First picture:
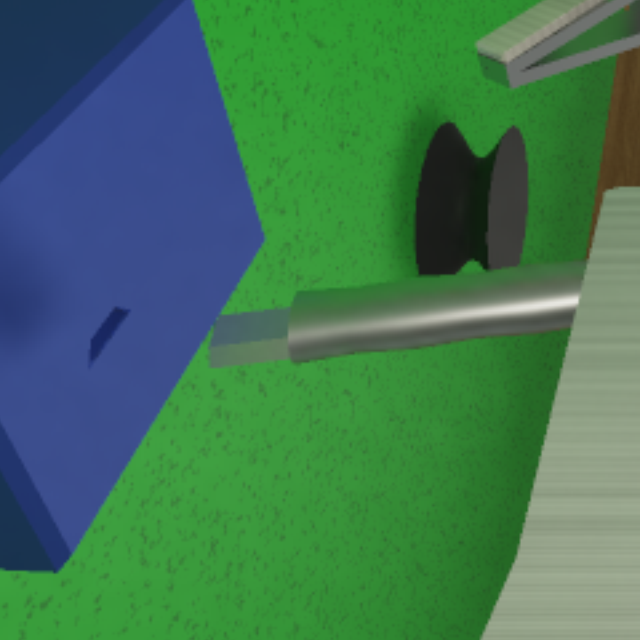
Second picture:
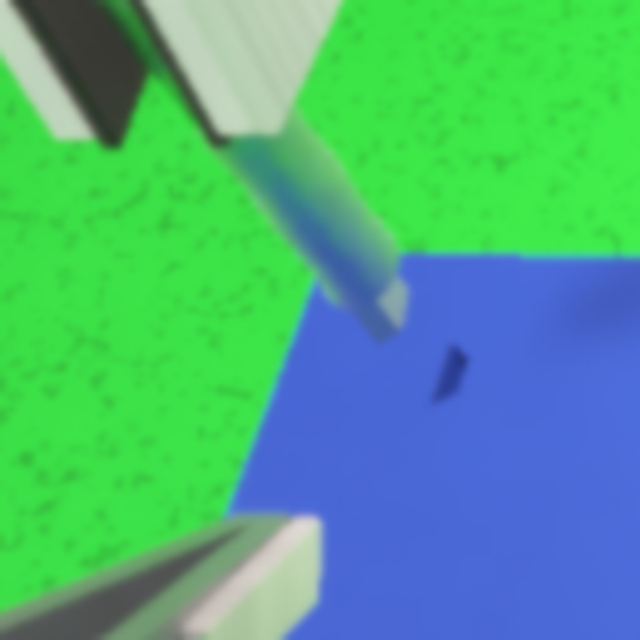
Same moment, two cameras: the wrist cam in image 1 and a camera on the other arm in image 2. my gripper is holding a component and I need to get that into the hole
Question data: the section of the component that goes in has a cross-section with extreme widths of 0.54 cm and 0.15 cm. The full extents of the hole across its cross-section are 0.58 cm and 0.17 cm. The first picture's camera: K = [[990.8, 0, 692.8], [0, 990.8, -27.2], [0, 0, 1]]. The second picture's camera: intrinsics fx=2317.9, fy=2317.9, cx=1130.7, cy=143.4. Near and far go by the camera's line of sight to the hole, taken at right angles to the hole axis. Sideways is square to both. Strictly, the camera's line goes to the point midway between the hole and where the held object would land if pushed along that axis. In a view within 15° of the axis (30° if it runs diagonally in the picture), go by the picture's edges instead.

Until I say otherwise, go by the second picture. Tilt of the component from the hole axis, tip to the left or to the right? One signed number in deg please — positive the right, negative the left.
+7.3

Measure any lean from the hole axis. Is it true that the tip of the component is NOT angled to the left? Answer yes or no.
yes

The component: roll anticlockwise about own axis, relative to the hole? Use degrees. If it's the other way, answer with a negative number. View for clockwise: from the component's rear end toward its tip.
+2.4

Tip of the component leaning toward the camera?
No

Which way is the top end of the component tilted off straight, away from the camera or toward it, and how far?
Toward the camera, 10.2 degrees

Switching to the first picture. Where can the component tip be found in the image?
(215, 336)

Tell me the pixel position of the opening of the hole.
(107, 330)

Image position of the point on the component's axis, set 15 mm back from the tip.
(394, 315)

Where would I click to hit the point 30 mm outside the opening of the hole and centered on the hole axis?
(454, 343)

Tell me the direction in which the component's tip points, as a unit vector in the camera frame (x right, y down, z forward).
[-0.99, 0.08, -0.14]

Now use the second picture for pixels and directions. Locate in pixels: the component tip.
(395, 312)

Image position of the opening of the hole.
(451, 373)

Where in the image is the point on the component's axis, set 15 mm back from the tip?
(316, 209)

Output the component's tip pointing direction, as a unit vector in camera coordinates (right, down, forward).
[0.07, 0.51, 0.86]

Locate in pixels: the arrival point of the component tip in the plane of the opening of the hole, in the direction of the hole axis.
(427, 385)

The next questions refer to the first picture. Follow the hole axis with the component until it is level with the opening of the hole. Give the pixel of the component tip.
(120, 333)

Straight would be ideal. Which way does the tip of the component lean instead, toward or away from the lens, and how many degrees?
Toward the lens, 8.9°

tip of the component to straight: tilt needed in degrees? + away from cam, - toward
+8.9°

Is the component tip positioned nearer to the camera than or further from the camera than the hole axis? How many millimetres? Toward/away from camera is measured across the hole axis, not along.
2 mm further

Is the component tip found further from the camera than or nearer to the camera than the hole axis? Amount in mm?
2 mm further
